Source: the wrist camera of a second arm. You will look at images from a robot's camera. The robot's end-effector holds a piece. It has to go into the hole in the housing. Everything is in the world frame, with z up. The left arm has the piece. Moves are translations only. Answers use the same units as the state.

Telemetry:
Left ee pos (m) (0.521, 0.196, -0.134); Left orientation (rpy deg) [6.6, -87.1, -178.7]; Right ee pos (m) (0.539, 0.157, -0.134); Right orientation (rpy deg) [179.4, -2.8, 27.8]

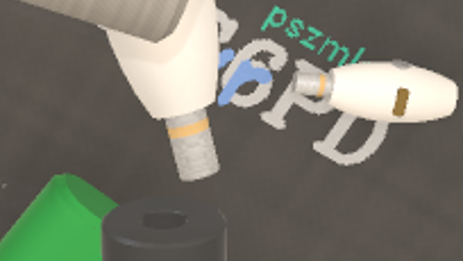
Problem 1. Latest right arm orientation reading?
[179.4, -2.8, 27.8]
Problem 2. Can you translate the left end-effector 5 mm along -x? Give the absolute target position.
(0.516, 0.196, -0.134)
